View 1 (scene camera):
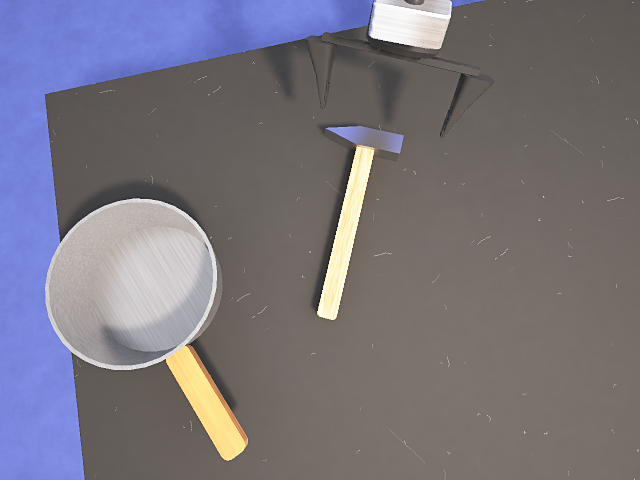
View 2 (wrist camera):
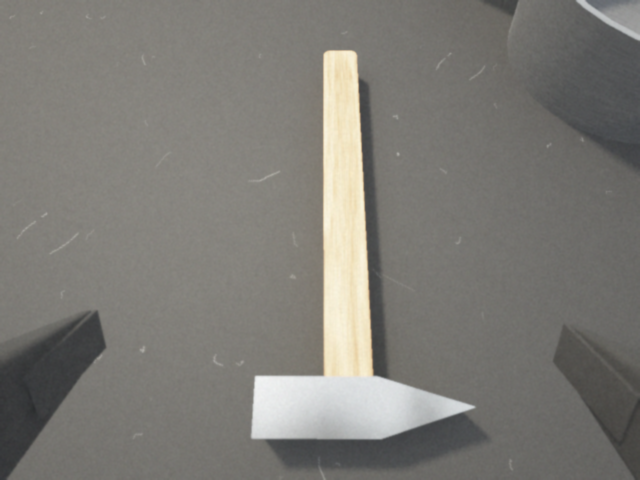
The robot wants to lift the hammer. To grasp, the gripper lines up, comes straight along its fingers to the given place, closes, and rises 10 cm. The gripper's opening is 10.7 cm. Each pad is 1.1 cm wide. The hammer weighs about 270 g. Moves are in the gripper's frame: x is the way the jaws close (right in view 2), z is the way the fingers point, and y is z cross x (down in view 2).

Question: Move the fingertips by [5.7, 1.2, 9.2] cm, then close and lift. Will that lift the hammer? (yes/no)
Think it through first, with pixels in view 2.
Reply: Open fingertips: [337, 241] and [565, 247]
Their height above the table: 1.3 cm
Way in: a finger hits the hammer at [335, 259].
Answer: no

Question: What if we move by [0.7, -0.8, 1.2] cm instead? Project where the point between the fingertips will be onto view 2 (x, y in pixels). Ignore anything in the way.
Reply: [354, 281]

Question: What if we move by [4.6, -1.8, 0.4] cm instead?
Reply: [535, 262]

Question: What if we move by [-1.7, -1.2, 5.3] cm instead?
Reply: [280, 218]

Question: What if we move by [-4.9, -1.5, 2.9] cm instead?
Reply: [161, 228]

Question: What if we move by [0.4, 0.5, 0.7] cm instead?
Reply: [341, 336]

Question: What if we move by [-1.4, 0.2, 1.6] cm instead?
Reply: [275, 305]

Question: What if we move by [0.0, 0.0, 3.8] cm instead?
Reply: [328, 266]
